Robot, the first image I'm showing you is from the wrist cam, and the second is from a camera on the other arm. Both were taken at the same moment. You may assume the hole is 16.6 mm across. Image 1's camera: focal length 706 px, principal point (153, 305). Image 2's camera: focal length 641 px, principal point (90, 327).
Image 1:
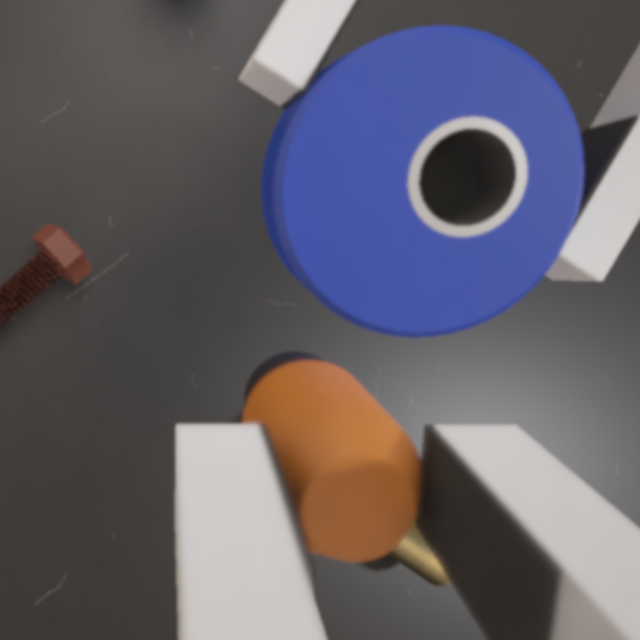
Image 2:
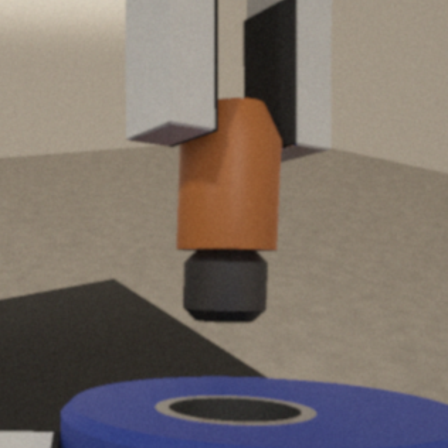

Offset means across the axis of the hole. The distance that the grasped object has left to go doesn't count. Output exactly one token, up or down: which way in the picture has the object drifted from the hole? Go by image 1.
down
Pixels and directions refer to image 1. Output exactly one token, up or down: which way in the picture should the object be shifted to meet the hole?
up
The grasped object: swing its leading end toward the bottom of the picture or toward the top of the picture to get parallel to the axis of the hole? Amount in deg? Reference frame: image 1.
2 degrees up
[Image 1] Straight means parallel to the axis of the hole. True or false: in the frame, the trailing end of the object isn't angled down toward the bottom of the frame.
True
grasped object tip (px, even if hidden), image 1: (290, 394)
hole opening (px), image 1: (467, 177)
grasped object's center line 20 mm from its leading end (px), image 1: (316, 438)
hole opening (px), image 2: (233, 408)
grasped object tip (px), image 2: (223, 320)
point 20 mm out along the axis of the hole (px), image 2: (236, 252)
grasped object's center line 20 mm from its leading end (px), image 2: (227, 219)
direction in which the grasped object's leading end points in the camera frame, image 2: [-0.02, 1.00, 0.09]
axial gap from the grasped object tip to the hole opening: 9.0 mm
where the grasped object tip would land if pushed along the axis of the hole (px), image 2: (222, 365)
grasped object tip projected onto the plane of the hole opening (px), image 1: (281, 377)
